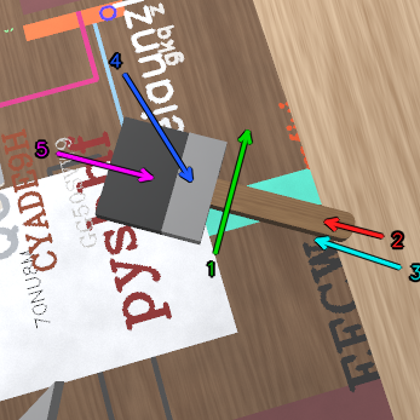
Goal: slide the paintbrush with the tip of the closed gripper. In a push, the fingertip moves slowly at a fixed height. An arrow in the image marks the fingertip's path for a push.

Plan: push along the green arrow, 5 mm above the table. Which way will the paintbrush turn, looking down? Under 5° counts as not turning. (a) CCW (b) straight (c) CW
a
